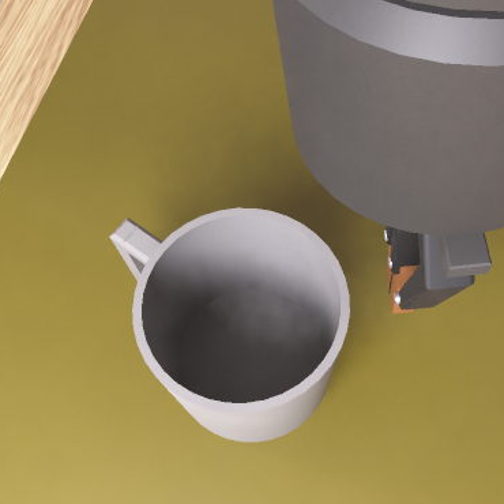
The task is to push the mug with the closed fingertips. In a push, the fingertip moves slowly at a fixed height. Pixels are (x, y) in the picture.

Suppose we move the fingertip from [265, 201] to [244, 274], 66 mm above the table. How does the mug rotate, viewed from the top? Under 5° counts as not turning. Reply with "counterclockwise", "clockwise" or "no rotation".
no rotation
